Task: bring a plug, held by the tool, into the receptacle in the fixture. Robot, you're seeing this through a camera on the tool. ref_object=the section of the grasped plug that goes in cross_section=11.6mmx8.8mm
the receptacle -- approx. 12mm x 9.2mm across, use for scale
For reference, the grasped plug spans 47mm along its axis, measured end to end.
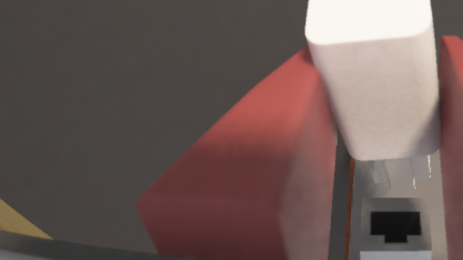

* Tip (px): (402, 167)
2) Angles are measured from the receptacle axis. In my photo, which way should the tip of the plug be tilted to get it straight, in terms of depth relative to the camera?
Toward the camera
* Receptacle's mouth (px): (395, 223)
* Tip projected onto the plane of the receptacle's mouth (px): (400, 223)
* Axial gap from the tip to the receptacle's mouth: 20 mm
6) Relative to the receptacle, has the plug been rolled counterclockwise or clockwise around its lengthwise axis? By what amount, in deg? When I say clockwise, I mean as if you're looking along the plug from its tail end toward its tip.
0.0 degrees
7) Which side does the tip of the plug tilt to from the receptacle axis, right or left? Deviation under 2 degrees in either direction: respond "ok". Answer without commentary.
Right
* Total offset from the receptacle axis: 1 mm
